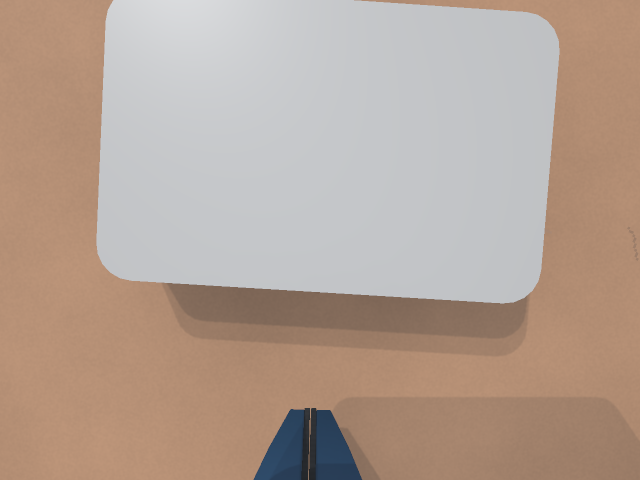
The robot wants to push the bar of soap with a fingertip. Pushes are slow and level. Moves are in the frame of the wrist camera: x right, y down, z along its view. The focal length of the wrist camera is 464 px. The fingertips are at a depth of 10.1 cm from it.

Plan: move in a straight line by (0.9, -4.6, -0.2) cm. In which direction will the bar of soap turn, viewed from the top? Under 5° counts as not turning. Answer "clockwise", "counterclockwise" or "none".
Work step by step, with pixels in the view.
The push goes from (309, 427) to (351, 216).
In the view, it goes mostly up.
The center of mass is at (325, 156).
The push's line passes right of the center of mass.
Pushing up, right of the center of mass, turns it counterclockwise.
Answer: counterclockwise
